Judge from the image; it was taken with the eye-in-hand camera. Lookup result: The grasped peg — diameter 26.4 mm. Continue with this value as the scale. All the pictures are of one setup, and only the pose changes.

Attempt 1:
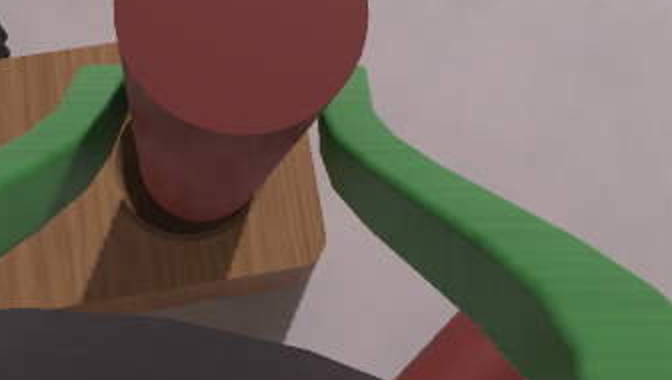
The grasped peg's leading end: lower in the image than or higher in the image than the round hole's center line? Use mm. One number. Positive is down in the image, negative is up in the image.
0.2

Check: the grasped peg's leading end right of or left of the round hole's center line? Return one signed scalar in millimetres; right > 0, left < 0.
3.3

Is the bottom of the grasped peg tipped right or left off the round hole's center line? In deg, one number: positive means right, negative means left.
-5.1

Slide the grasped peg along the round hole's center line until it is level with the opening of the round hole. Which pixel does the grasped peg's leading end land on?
[202, 160]

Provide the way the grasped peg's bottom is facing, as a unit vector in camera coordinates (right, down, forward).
[-0.12, 0.22, 0.97]

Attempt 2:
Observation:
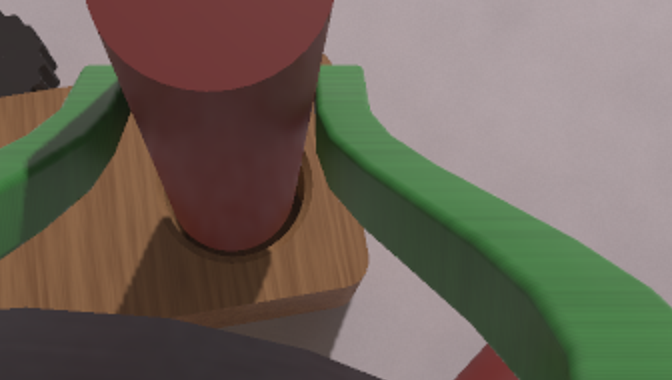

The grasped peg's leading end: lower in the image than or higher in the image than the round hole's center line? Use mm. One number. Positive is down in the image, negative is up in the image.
3.1

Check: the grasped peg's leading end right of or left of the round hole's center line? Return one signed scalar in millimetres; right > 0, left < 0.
0.3

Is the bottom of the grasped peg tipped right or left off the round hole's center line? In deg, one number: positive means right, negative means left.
-2.2

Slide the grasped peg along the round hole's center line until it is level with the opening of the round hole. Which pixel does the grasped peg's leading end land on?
[235, 197]

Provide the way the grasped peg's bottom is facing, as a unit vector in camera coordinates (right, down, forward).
[-0.04, 0.31, 0.95]

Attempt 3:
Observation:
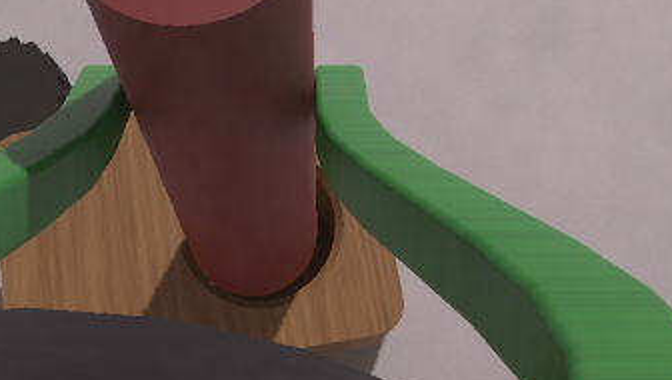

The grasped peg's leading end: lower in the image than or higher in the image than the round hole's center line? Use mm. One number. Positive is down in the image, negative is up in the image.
2.3

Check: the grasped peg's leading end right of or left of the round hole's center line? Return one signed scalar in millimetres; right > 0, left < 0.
-1.4

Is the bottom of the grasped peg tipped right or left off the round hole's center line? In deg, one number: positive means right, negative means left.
-0.2

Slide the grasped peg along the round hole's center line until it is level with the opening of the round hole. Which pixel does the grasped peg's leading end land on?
[254, 235]

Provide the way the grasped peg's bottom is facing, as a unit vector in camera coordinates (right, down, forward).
[0.02, 0.43, 0.90]

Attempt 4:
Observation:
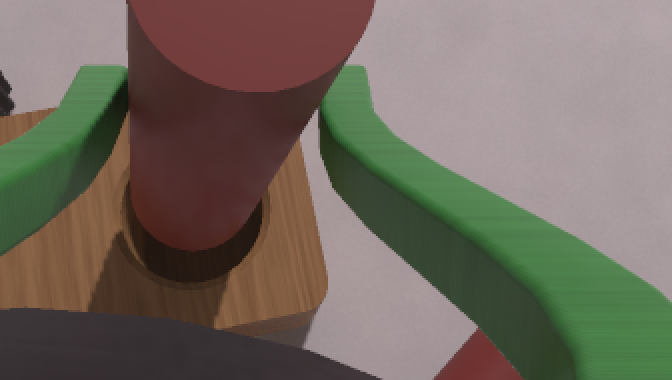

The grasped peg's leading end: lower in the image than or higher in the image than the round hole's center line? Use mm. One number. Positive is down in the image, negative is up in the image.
-2.6

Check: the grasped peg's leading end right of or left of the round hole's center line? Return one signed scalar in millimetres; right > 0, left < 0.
1.2

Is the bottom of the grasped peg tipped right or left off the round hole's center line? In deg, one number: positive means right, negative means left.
-6.8

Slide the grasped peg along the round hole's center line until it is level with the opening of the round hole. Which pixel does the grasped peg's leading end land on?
[197, 197]

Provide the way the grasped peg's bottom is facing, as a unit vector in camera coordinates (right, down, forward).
[-0.14, 0.31, 0.94]

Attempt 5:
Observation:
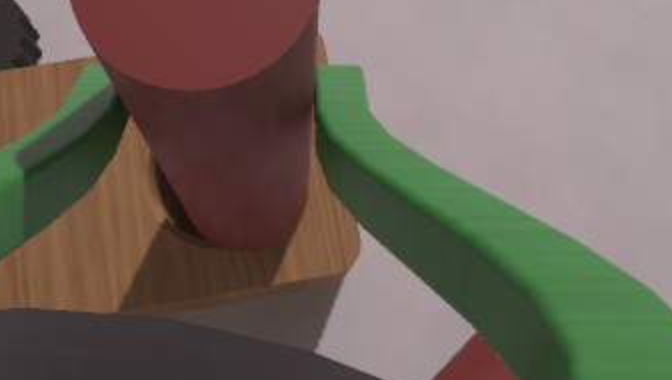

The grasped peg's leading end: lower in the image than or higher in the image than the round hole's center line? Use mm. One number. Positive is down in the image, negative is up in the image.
4.9

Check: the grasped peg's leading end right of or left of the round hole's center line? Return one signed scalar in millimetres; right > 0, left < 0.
5.5

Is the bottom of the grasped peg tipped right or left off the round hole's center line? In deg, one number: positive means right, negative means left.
0.1

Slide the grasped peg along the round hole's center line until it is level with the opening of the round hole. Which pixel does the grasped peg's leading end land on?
[246, 189]

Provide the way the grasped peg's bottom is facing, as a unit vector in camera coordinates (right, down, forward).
[0.00, 0.31, 0.95]

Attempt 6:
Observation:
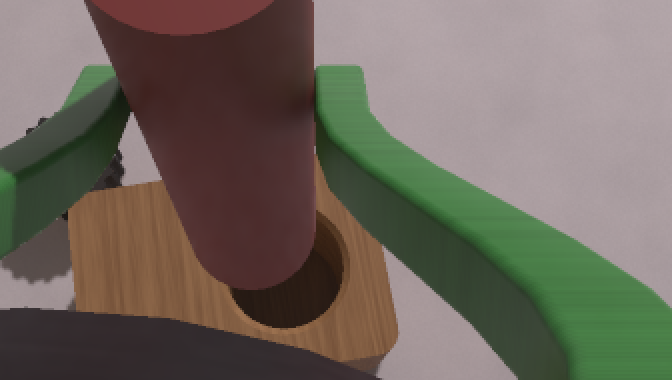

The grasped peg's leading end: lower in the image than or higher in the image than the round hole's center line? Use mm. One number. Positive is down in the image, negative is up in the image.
1.9

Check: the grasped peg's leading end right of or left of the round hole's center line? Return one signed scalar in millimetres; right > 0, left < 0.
-5.4

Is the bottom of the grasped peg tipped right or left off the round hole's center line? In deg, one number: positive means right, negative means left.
0.7

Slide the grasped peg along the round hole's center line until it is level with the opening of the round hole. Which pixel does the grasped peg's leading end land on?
[263, 273]

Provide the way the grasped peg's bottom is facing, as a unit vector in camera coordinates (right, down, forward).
[0.02, 0.41, 0.91]

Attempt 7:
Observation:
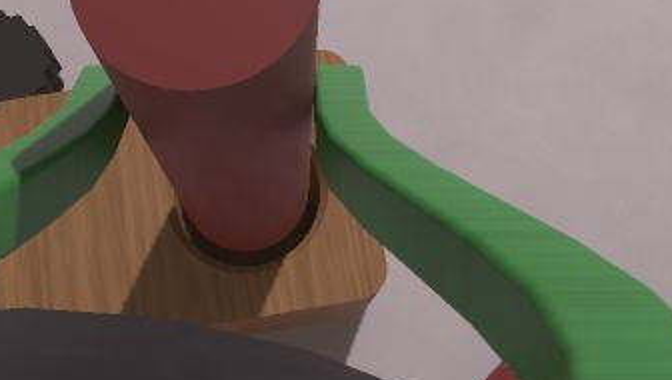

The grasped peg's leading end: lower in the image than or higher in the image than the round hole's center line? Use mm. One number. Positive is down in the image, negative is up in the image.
0.0

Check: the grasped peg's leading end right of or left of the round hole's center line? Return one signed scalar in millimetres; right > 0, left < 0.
0.0

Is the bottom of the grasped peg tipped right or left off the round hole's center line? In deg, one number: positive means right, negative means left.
0.0

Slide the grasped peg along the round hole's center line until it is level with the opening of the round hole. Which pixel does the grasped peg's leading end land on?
[246, 191]

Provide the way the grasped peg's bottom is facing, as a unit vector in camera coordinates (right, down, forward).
[0.00, 0.31, 0.95]

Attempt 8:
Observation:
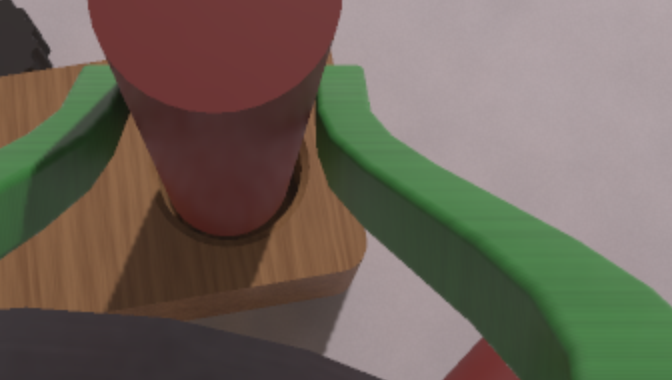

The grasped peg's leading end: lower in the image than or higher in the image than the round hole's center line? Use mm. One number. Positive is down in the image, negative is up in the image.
2.7

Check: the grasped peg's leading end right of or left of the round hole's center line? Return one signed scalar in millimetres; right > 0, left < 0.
0.0

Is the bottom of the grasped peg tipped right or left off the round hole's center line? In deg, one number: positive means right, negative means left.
-3.0

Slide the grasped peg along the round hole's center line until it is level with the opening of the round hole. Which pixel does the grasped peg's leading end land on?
[228, 178]

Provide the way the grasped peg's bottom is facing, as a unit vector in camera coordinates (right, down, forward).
[-0.05, 0.27, 0.96]
